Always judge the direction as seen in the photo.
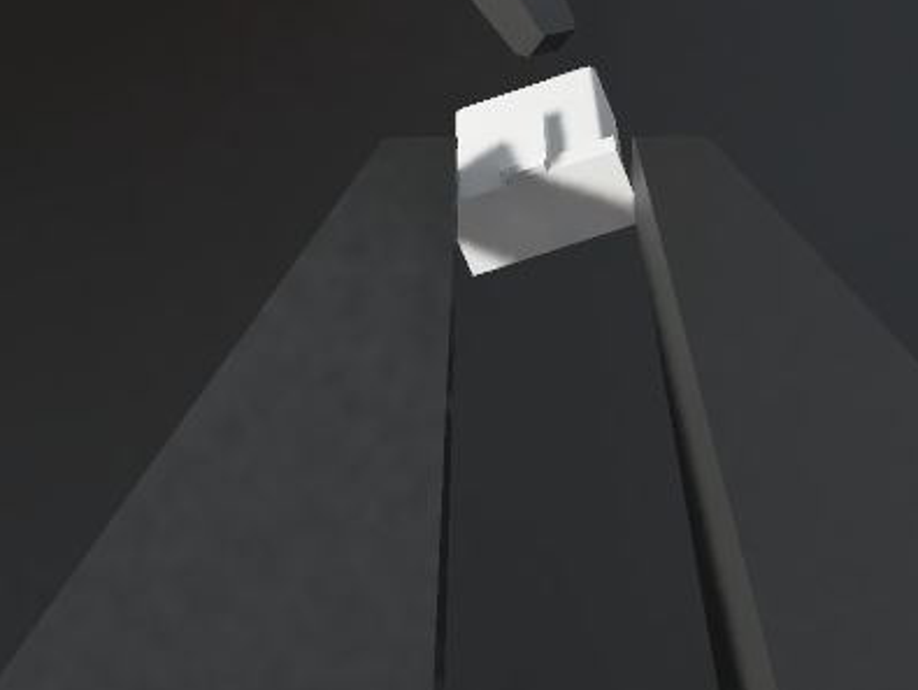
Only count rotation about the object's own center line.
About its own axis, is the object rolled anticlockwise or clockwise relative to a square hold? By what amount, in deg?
anticlockwise, 21°
